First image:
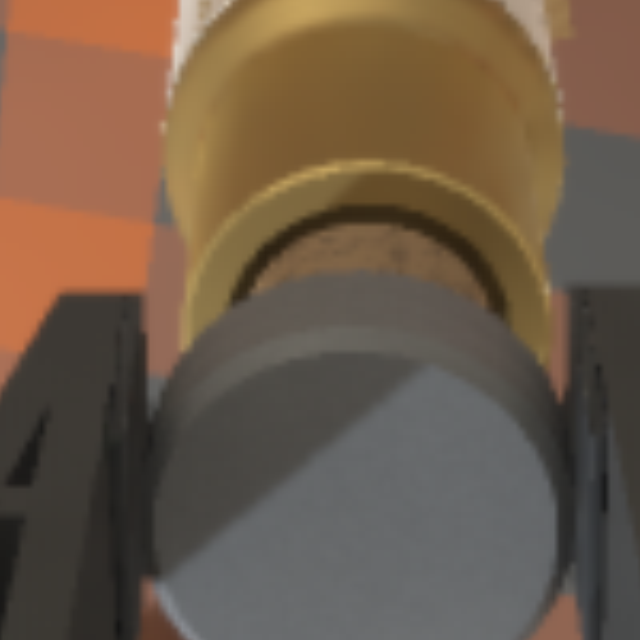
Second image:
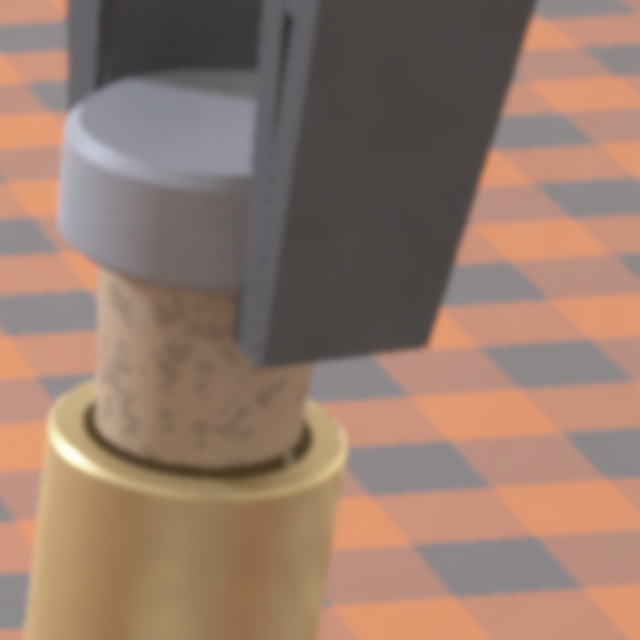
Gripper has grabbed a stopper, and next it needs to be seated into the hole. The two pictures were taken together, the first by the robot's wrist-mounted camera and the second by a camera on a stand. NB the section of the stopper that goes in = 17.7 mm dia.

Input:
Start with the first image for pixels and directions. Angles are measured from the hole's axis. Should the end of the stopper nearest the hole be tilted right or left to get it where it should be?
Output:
left
